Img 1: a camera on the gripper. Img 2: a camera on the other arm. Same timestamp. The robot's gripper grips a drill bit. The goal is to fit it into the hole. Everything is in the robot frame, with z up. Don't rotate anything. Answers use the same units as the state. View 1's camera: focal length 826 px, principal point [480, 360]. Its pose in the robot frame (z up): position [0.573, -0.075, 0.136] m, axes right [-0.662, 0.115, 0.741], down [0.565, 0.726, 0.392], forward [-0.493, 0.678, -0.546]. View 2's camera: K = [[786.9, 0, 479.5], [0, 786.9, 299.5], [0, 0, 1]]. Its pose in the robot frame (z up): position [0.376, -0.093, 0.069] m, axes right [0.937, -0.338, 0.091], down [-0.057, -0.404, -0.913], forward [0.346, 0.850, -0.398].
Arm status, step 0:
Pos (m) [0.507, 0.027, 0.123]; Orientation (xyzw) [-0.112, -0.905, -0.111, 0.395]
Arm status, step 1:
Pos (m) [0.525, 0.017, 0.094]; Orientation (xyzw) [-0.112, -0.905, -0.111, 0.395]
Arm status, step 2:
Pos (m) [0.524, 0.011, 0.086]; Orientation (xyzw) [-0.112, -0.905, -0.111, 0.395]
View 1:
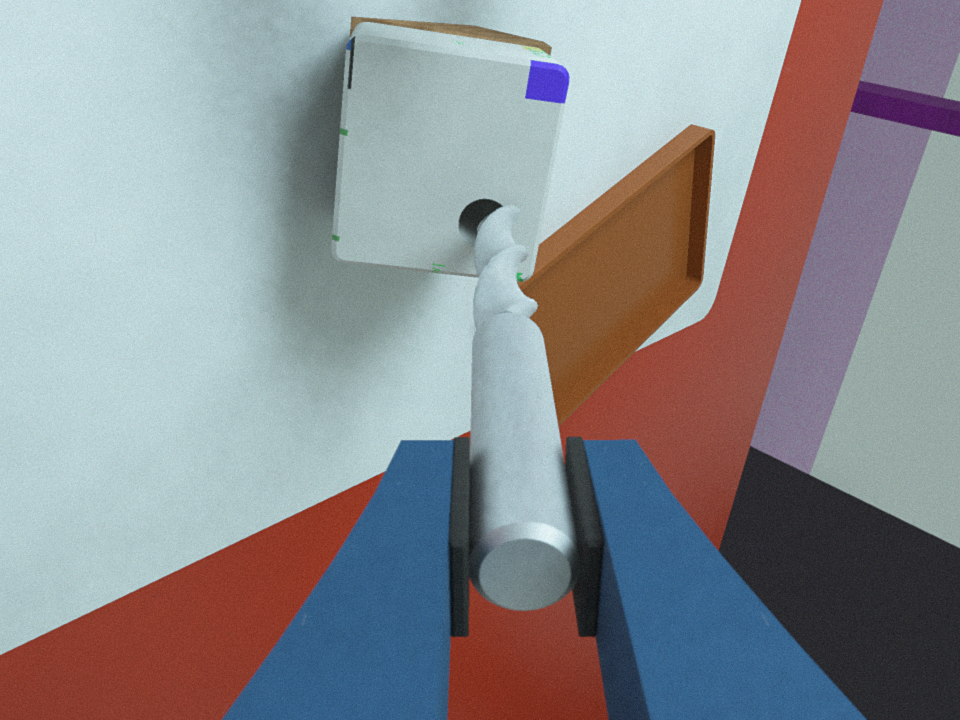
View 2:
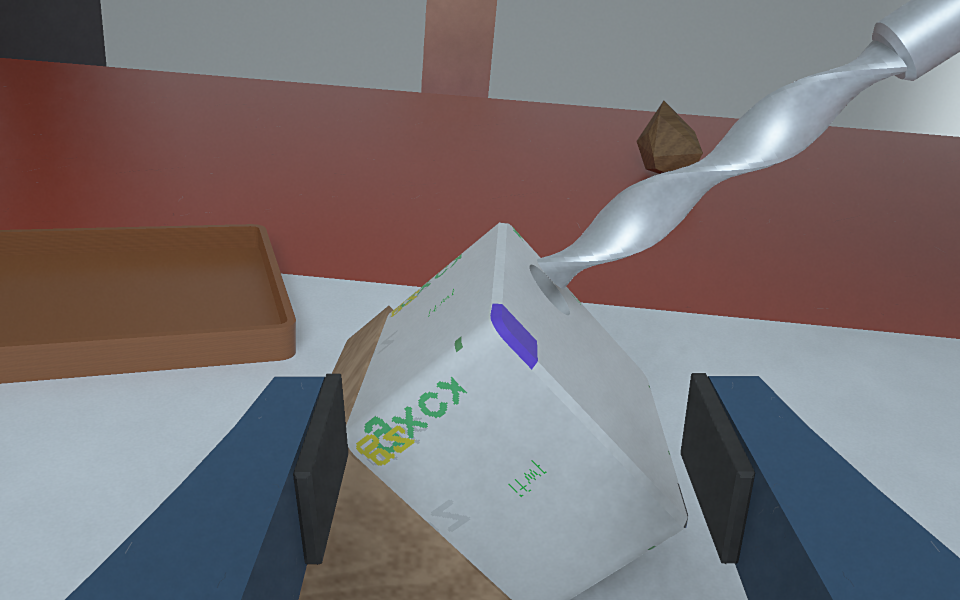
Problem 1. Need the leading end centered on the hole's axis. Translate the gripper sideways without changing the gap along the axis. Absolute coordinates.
[0.527, 0.012, 0.084]
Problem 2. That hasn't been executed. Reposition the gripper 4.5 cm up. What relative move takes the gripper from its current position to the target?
[0.000, 0.000, 0.045]
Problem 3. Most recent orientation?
[-0.112, -0.905, -0.111, 0.395]
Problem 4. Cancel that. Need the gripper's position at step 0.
[0.507, 0.027, 0.123]
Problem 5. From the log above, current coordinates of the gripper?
[0.524, 0.011, 0.086]
